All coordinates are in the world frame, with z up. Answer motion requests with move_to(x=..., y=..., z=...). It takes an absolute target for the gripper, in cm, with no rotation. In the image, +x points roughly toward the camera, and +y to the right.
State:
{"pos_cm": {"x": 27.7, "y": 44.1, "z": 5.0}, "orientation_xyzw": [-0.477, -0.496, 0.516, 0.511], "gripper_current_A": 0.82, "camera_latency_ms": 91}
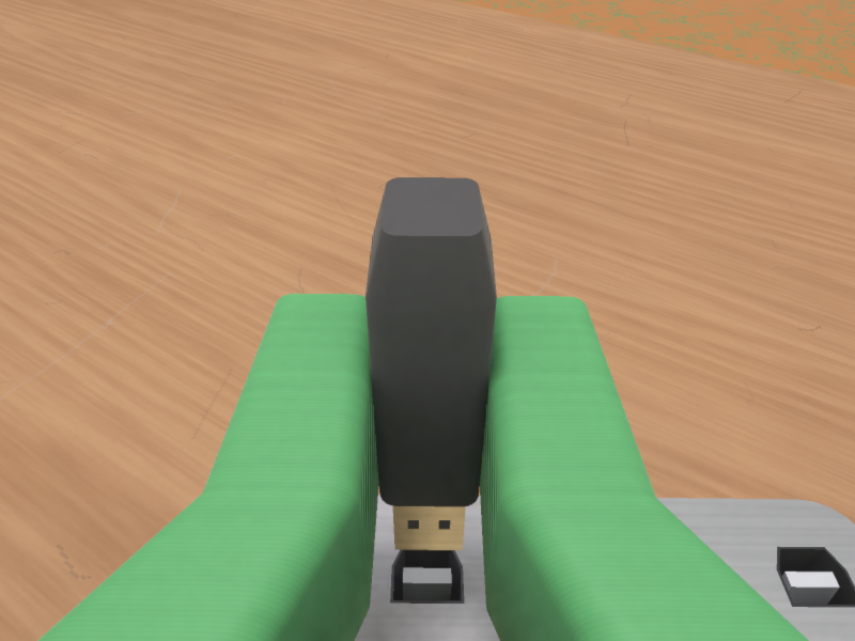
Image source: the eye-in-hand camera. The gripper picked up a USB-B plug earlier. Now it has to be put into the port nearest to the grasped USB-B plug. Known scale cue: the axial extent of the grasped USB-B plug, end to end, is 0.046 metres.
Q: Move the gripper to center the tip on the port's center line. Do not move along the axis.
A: move_to(x=27.7, y=44.1, z=5.0)
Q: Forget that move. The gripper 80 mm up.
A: move_to(x=27.7, y=44.1, z=13.0)
